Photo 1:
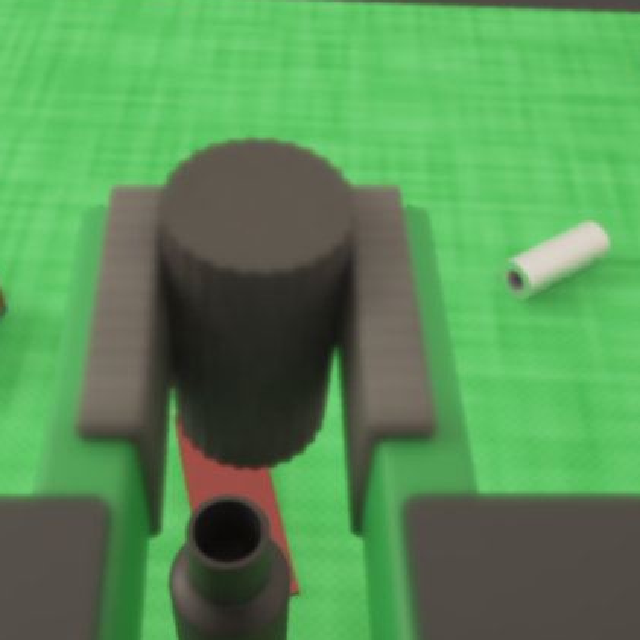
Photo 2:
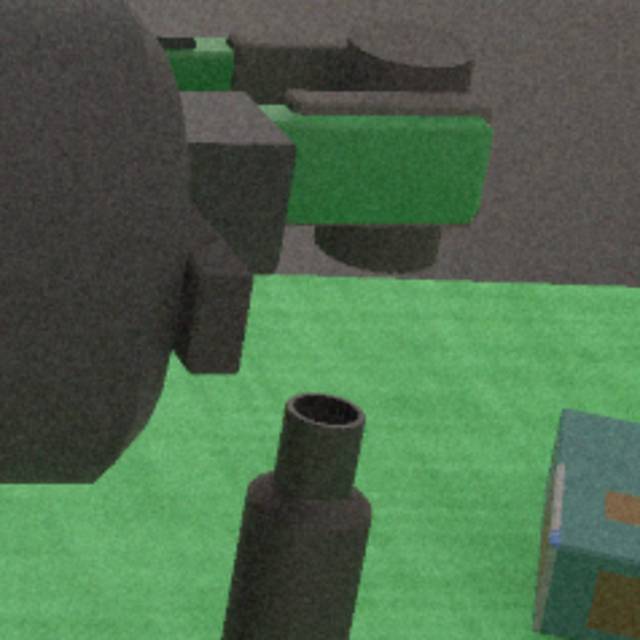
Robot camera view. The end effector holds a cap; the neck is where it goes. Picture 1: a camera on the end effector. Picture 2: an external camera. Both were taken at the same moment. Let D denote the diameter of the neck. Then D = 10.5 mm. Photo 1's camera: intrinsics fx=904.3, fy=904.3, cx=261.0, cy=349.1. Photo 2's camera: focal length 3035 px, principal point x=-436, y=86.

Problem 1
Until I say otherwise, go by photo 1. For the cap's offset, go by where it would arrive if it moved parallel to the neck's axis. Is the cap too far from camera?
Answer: Yes
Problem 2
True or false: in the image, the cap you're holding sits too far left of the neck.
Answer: False
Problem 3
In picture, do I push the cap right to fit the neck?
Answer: No
